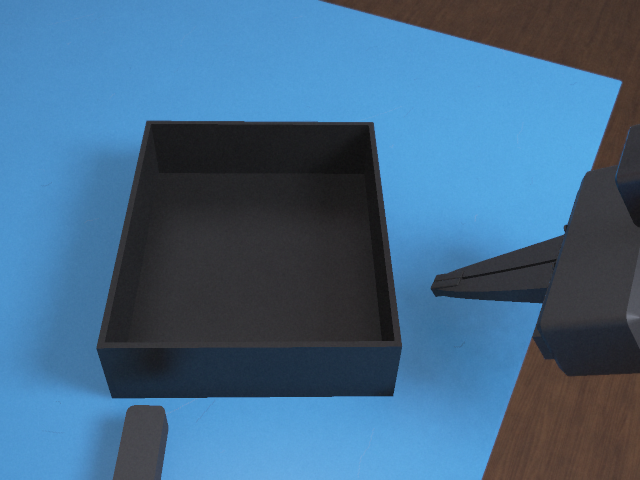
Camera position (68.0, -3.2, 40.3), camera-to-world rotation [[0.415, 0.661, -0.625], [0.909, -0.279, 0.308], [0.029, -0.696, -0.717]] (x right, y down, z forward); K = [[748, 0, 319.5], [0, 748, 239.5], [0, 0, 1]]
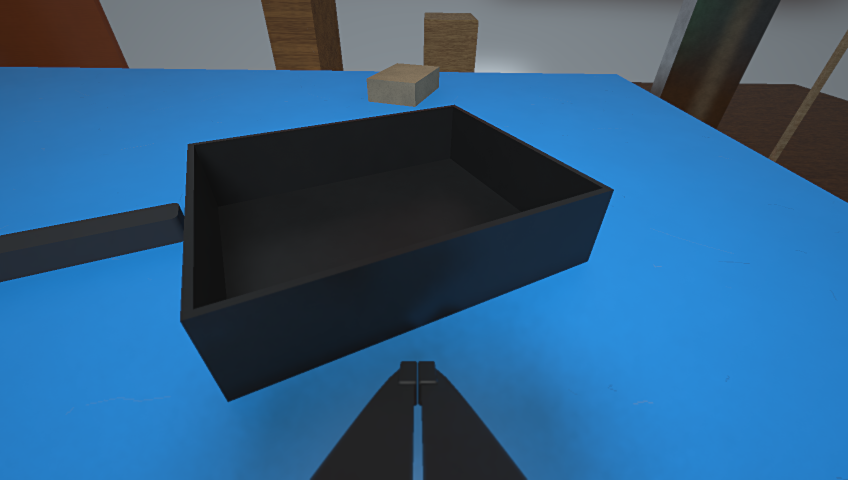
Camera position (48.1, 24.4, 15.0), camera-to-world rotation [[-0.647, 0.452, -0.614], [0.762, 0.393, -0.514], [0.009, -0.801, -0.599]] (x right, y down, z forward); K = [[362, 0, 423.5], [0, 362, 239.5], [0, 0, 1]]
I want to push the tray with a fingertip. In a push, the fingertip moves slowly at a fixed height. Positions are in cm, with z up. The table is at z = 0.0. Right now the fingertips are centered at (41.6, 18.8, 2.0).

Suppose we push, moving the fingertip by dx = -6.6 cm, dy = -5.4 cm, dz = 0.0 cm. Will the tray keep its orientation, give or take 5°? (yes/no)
no

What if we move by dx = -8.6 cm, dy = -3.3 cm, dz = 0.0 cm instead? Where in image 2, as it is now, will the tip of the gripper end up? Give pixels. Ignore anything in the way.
(470, 242)

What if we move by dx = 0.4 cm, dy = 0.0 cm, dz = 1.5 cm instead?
(410, 355)

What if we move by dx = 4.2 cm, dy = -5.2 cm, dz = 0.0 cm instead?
(255, 366)

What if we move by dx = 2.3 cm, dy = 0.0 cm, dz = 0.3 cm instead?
(375, 409)
